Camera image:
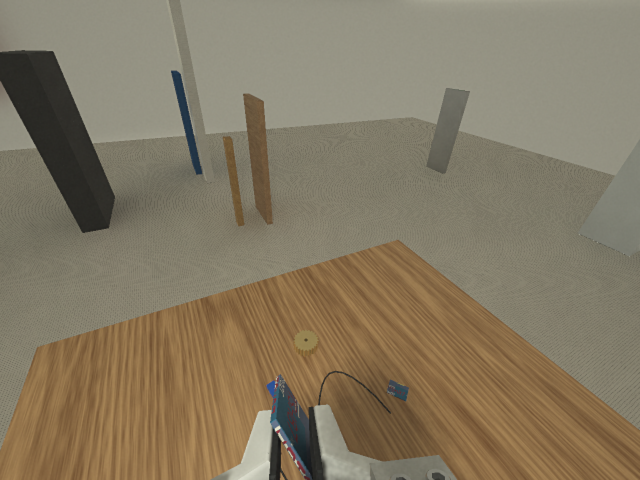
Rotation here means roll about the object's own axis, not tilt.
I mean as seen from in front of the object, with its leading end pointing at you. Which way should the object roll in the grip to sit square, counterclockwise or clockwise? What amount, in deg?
30 degrees counterclockwise
